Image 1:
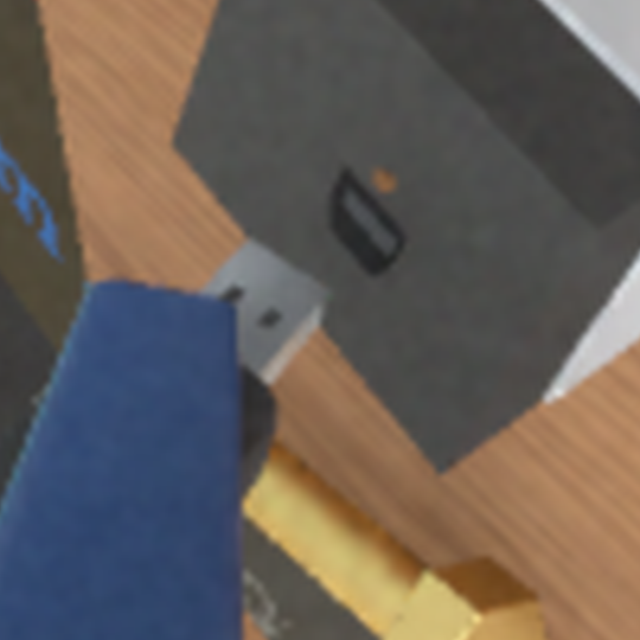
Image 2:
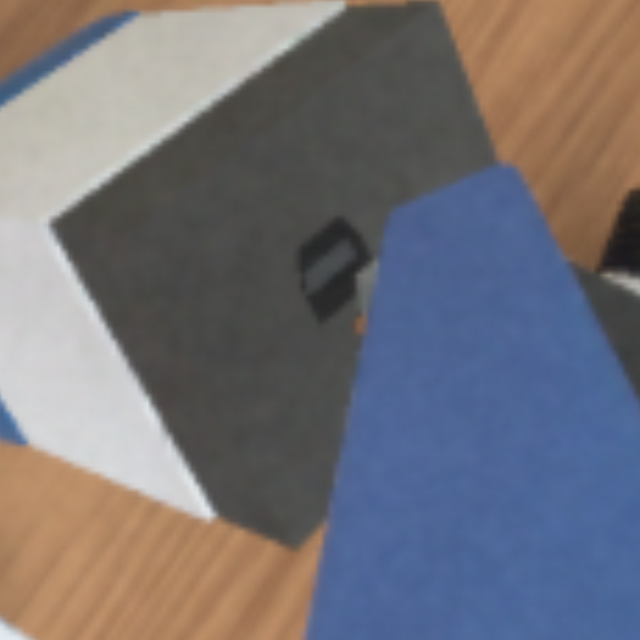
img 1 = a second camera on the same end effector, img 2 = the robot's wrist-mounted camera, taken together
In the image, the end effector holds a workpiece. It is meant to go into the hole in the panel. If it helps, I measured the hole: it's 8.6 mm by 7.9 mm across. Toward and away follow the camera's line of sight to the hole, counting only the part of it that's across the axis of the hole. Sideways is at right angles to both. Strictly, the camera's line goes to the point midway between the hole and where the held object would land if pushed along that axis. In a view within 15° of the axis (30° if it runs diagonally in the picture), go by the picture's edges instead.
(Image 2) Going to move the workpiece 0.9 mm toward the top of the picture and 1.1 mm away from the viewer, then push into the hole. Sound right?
No. Tilt the workpiece's tail end 11 deg toward the top of the picture and 13 deg away from the viewer, pivoting on its leading end. Twist it 6 deg clockwise, as seen from its tail end. Then make that move, and slide it straight in.
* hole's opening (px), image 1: (362, 226)
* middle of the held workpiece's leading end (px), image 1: (282, 290)
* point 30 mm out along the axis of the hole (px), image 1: (71, 390)
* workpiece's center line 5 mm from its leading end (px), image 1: (248, 329)
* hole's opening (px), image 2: (334, 266)
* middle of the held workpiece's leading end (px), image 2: (397, 287)
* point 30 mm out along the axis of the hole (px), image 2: (578, 305)
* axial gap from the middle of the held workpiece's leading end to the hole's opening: 10.3 mm
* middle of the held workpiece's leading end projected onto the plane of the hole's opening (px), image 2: (324, 275)
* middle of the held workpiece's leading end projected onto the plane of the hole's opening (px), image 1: (372, 238)

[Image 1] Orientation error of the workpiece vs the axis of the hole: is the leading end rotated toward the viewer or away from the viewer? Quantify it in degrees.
7 deg away
